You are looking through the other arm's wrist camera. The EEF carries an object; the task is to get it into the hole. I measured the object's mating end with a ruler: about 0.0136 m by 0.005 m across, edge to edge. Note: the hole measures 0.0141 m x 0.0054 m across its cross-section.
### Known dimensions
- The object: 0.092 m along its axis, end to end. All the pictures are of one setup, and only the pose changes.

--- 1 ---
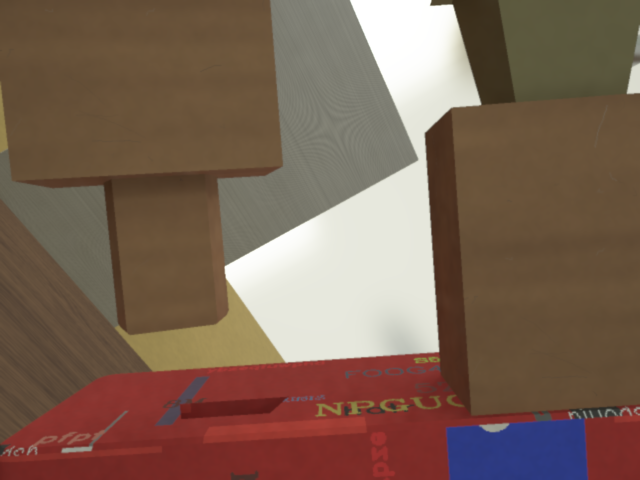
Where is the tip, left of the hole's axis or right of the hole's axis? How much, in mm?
6 mm left
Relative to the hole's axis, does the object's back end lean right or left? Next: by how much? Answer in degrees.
1° left
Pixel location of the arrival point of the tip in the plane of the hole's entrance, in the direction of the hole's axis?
(181,411)
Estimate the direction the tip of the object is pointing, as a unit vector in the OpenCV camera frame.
[0.07, 0.99, 0.07]

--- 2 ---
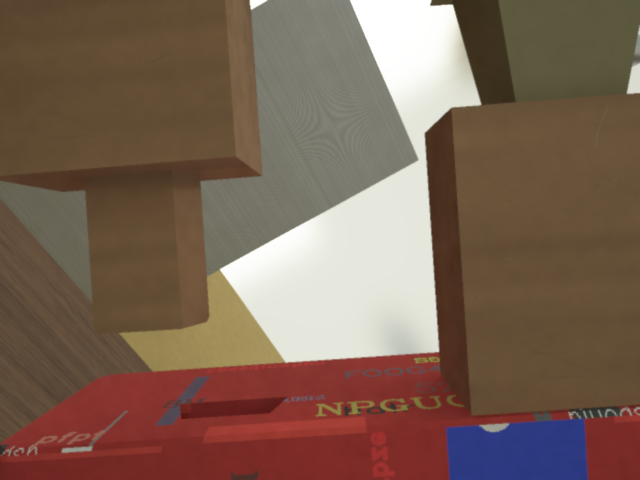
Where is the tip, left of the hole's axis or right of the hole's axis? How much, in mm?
9 mm left
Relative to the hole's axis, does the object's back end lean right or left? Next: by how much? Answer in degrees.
1° right
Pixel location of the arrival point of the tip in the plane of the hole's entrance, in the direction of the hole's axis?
(154,419)
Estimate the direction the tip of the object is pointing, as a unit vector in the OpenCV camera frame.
[0.07, 1.00, -0.01]

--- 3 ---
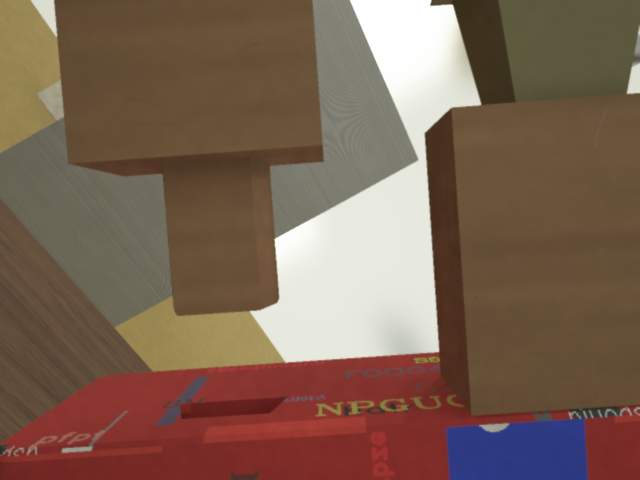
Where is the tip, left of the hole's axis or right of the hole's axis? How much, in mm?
0 mm
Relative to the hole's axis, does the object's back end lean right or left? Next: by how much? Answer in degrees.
0°
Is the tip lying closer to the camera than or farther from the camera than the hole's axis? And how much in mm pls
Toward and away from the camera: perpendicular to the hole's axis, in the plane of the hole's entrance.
0 mm
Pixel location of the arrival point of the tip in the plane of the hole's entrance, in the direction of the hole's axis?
(230,407)
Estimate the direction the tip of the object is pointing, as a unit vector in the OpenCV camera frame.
[0.07, 1.00, 0.03]

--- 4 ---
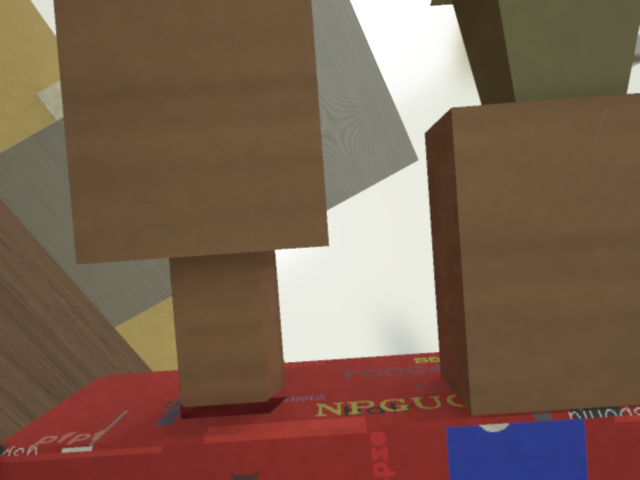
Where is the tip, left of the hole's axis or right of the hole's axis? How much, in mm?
0 mm
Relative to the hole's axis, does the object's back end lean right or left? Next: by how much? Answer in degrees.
0°
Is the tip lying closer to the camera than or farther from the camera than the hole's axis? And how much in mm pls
0 mm
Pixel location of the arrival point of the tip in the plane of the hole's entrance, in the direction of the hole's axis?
(229,407)
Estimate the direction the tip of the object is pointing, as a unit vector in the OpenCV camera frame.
[0.07, 1.00, 0.03]

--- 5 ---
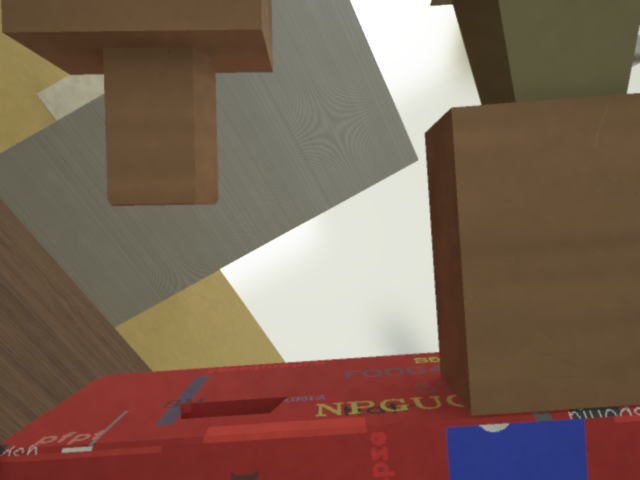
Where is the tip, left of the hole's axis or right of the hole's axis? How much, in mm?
6 mm left
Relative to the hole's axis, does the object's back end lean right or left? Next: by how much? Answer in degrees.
3° right
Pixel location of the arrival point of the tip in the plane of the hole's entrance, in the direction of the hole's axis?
(175,412)
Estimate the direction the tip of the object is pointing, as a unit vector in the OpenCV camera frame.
[0.02, 1.00, 0.03]

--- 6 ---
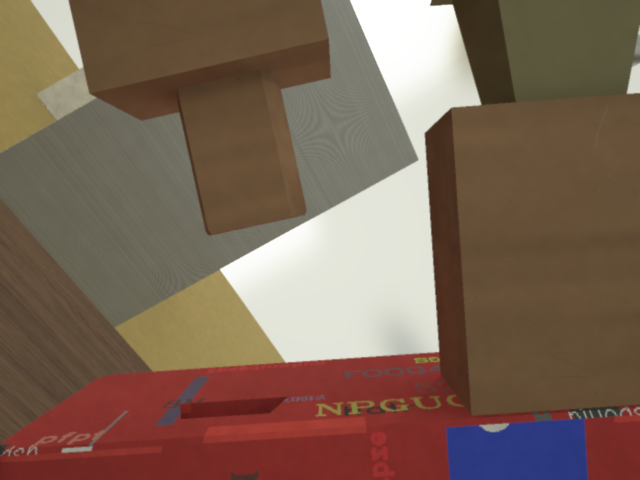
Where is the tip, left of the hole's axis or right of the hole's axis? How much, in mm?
5 mm right
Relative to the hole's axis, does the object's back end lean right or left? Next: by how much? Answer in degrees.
8° left
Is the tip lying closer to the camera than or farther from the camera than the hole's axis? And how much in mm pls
1 mm farther
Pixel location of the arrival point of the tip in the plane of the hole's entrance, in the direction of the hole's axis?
(267,399)
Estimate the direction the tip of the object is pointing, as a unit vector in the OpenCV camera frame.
[0.21, 0.98, 0.03]

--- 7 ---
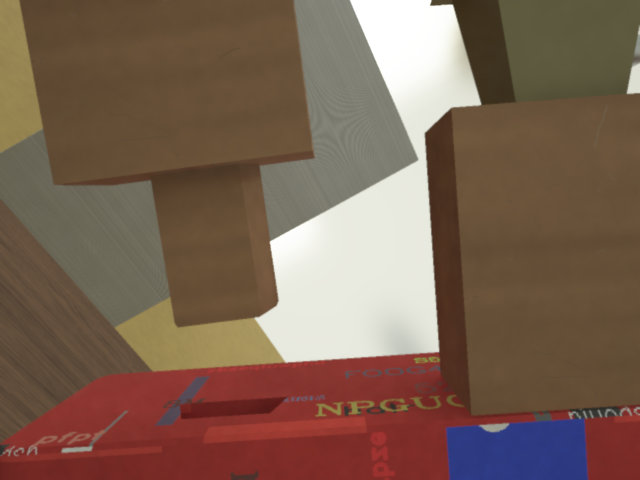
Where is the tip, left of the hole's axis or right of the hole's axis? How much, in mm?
0 mm
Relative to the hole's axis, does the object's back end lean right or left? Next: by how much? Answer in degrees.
4° left
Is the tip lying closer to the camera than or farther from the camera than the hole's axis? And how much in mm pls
0 mm
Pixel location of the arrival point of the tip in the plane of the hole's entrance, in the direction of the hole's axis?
(229,407)
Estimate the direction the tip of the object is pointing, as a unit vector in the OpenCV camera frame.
[0.13, 0.99, 0.10]

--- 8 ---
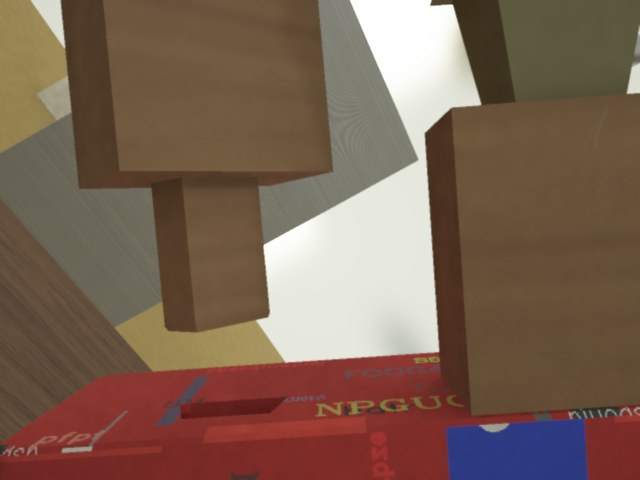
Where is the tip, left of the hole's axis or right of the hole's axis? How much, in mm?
0 mm
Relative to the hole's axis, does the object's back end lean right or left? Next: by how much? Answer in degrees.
1° left
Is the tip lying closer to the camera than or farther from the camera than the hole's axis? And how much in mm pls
2 mm farther
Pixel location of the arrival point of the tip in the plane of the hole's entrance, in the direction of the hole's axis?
(231,403)
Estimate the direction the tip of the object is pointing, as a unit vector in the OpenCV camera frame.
[0.09, 1.00, 0.02]
